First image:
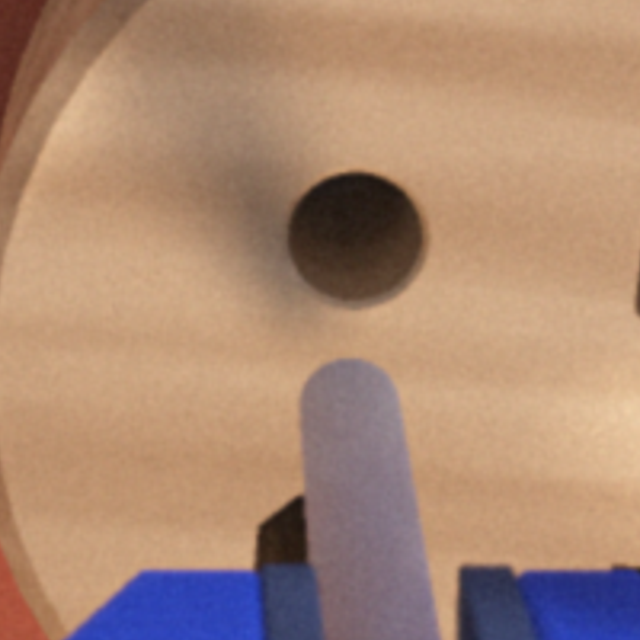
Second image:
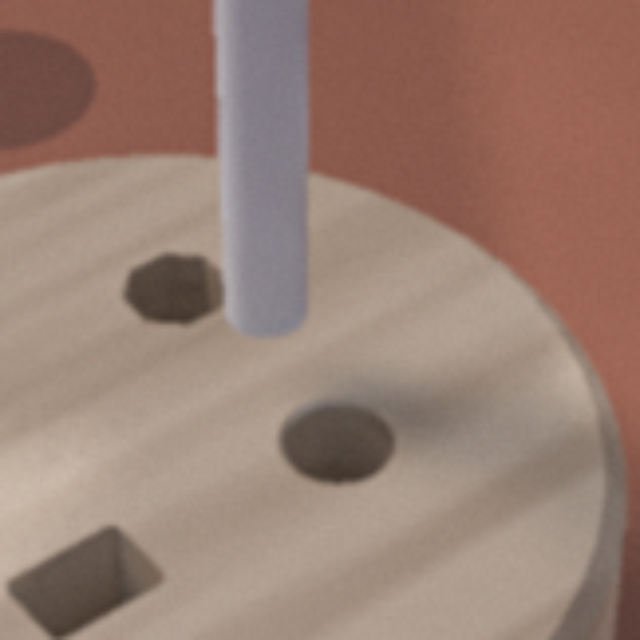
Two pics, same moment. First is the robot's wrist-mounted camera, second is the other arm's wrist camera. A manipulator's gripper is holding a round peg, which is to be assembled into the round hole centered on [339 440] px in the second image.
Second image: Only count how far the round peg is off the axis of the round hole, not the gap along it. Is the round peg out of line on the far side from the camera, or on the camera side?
On the far side from the camera, 6.3 mm.

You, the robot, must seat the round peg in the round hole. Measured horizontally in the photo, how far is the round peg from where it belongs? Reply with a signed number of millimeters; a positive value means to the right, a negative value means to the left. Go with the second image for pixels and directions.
-4.8 mm

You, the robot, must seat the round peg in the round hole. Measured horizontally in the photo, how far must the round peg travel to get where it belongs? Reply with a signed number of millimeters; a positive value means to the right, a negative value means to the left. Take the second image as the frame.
+4.8 mm
